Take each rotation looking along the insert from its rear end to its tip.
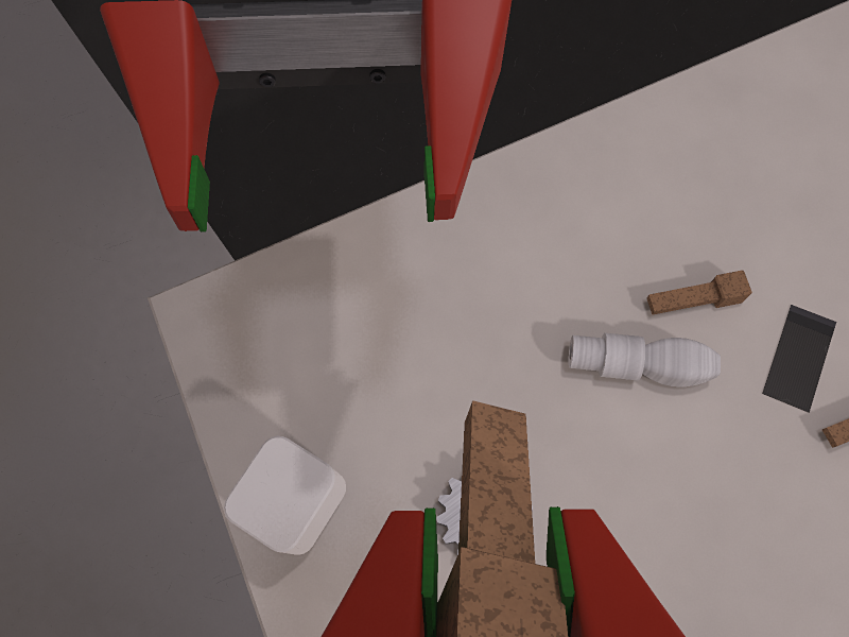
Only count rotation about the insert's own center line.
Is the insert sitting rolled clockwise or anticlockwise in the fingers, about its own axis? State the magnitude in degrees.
Clockwise, 17°
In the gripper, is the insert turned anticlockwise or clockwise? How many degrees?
Clockwise, 17°
